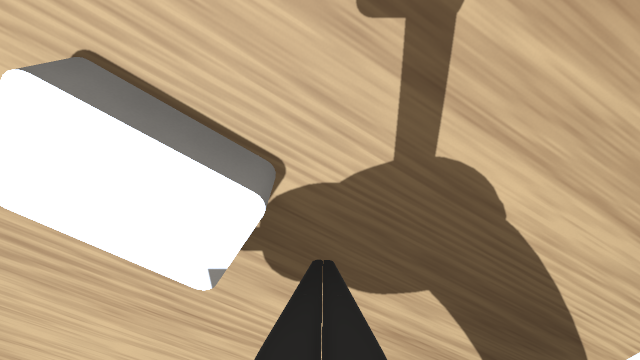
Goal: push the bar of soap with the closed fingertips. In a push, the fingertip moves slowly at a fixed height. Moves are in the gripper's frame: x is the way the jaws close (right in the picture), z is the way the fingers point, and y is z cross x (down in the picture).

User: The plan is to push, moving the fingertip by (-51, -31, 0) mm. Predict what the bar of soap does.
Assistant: It slides along with almost no turn.

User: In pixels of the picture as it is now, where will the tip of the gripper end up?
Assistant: (192, 199)

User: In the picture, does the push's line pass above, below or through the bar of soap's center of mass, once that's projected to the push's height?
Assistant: Through it
